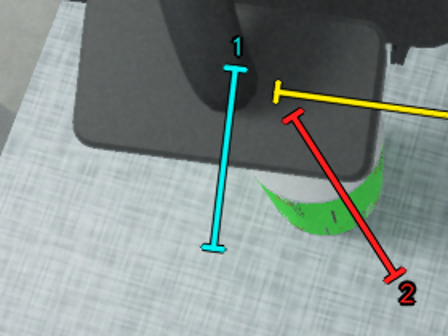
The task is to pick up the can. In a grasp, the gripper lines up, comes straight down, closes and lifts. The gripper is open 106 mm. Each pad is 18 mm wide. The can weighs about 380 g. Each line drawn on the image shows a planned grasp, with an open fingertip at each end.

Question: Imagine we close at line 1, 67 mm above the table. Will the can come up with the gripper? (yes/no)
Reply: no
